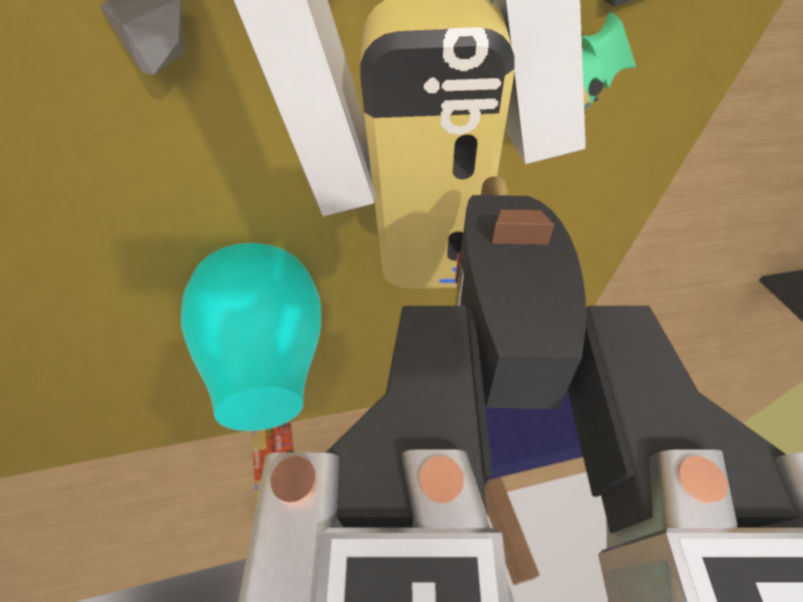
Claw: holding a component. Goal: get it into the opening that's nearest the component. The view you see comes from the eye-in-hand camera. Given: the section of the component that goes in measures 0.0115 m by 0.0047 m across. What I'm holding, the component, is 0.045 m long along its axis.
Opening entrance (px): [464, 158]
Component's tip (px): [490, 200]
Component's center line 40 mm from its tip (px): [524, 354]
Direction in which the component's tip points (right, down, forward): [0.03, -0.70, 0.71]
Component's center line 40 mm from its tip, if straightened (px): [521, 381]
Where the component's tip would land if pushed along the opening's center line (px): [484, 162]

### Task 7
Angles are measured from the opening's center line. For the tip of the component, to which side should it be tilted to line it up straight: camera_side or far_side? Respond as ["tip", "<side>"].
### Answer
["tip", "camera_side"]

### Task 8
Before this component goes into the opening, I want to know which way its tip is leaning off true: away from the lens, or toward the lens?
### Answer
Away from the lens

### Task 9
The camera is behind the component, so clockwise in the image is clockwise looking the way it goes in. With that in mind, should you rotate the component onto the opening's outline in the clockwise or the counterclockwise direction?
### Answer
Rotate it in the counterclockwise direction.

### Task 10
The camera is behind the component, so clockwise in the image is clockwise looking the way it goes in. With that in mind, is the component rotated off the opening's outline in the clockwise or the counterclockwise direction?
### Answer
It's rotated off in the clockwise direction.

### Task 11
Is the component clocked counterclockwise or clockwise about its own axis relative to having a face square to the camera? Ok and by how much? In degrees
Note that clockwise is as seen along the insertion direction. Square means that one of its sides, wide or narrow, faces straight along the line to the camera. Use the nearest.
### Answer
Clockwise, 18 degrees

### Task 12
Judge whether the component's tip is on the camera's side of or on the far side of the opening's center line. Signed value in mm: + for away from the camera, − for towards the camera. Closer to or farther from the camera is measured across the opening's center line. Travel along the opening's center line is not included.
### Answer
2

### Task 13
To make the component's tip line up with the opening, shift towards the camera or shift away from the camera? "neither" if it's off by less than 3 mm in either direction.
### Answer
neither
